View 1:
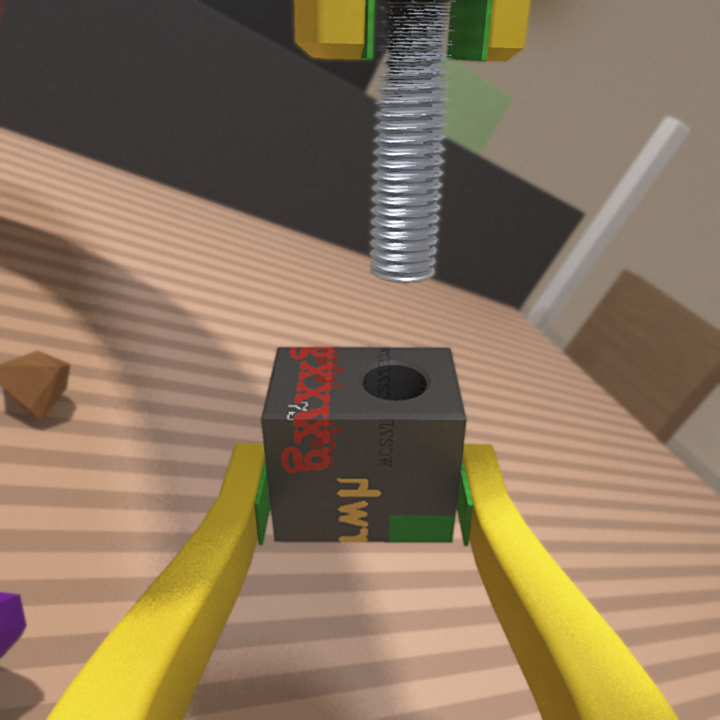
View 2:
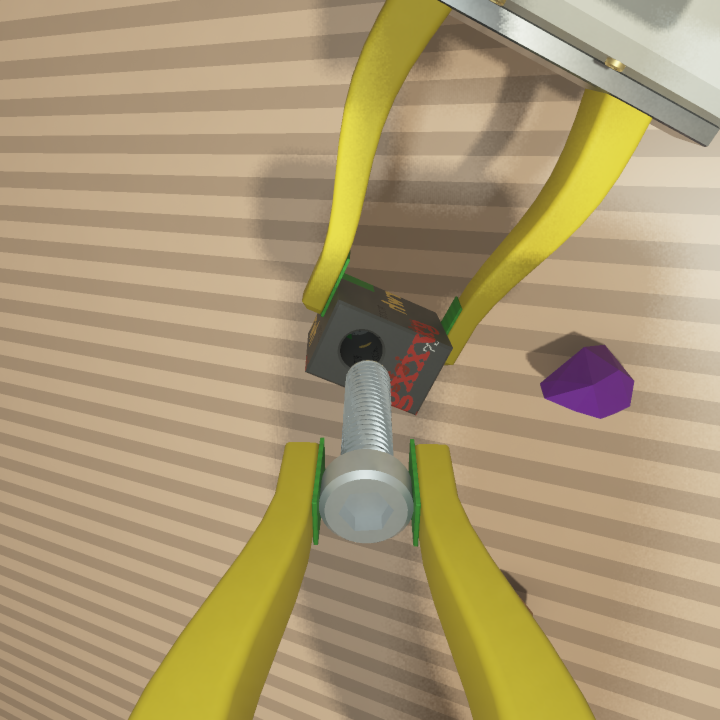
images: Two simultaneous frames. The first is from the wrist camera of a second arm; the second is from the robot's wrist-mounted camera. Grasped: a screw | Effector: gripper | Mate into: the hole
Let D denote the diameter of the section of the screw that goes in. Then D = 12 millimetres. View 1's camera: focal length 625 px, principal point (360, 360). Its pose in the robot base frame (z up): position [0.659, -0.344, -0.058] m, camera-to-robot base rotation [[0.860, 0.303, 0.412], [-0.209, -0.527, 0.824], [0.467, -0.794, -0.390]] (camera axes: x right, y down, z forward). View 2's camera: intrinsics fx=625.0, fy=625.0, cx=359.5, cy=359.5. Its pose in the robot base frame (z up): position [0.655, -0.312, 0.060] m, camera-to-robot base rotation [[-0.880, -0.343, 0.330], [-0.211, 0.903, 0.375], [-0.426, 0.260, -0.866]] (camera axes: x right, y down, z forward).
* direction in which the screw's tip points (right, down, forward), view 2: [0.02, -0.46, 0.89]
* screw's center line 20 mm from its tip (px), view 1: (408, 157)

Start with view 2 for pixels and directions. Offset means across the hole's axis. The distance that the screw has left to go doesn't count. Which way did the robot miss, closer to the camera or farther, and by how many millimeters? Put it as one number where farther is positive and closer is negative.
-2.2 mm

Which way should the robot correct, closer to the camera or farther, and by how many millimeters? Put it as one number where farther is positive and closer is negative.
+2.2 mm
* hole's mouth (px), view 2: (361, 351)
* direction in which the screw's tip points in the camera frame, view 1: [-0.02, 0.89, 0.45]
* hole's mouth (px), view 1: (394, 379)

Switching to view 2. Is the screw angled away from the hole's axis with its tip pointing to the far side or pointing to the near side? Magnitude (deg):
near side, 4°
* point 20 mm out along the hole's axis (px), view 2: (365, 378)
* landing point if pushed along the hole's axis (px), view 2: (363, 344)
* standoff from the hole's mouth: 24.8 mm
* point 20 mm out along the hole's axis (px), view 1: (397, 291)
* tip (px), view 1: (401, 272)
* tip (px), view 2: (367, 378)
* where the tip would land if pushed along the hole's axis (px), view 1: (397, 385)
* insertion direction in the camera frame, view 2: [-0.05, -0.39, 0.92]
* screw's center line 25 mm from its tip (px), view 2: (367, 431)

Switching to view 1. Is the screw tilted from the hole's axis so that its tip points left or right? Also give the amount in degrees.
left, 1°

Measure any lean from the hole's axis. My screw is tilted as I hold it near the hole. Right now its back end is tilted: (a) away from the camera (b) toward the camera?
a

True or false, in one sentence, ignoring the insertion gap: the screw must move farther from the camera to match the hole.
True, it must move farther from the camera.
